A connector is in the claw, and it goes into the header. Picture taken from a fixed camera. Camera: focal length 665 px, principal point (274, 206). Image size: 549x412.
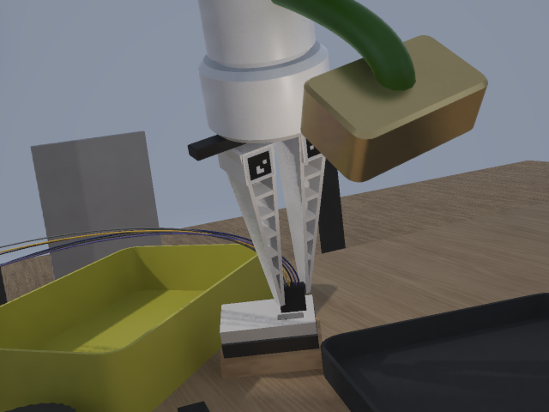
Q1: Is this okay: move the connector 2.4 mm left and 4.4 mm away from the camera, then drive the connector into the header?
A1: Yes. It's already straight, so go ahead.

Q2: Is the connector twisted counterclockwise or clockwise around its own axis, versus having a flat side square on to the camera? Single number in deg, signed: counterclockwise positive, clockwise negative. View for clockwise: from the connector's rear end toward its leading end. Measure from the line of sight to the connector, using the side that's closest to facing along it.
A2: -1

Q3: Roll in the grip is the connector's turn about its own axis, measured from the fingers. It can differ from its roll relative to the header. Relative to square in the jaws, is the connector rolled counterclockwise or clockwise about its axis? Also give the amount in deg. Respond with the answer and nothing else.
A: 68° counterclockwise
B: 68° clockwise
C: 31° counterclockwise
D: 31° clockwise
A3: D

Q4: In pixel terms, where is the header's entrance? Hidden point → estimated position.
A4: (290, 316)

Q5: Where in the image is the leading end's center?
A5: (293, 309)

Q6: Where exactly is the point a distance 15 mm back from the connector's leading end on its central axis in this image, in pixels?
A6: (291, 289)

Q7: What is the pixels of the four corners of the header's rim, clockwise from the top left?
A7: (277, 314), (303, 312), (303, 317), (277, 320)

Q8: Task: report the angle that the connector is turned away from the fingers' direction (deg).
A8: 0°

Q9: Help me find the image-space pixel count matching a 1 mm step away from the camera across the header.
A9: 1.1

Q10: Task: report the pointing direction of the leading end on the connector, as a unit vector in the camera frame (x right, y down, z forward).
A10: [0.11, 0.86, 0.50]

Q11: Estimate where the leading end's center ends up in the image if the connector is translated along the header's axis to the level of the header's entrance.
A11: (295, 320)
